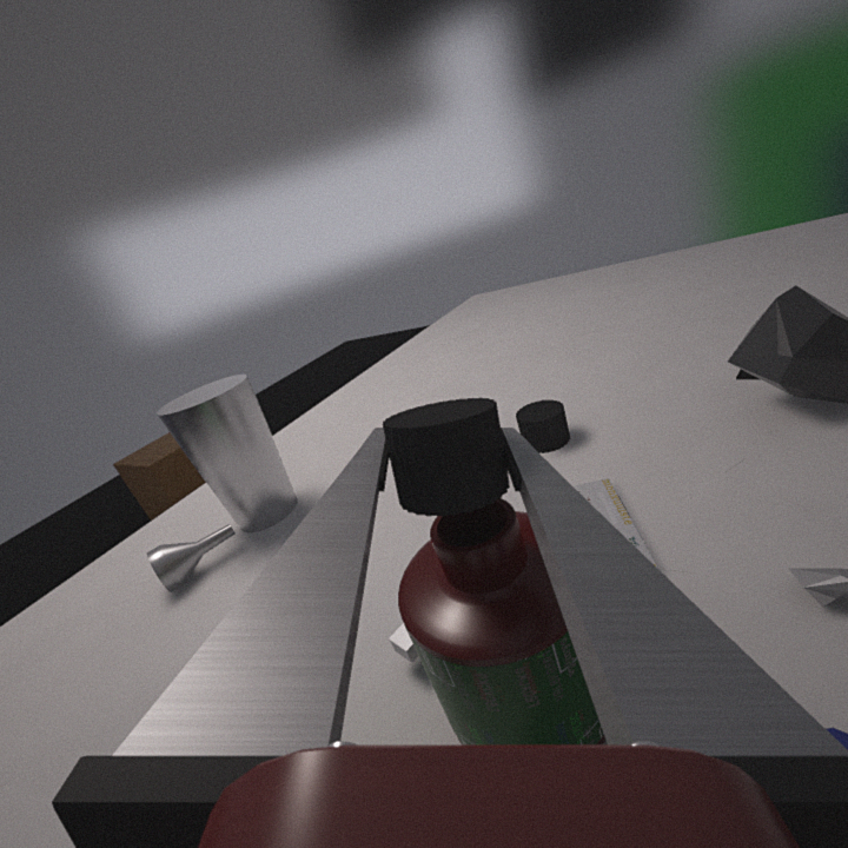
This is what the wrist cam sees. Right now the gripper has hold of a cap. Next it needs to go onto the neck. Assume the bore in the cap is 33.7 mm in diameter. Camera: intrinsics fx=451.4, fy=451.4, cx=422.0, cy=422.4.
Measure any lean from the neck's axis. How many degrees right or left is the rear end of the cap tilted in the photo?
7.9° right.
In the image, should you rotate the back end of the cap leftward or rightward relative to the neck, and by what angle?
Leftward, 7.9°
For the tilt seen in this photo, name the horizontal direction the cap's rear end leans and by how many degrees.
Right, 7.9°
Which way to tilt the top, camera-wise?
Toward the camera.
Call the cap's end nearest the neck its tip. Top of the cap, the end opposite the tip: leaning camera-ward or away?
Away
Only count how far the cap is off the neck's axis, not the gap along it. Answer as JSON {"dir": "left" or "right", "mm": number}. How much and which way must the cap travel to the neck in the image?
{"dir": "right", "mm": 2.5}
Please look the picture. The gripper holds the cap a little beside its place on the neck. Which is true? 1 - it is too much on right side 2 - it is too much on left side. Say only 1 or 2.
2
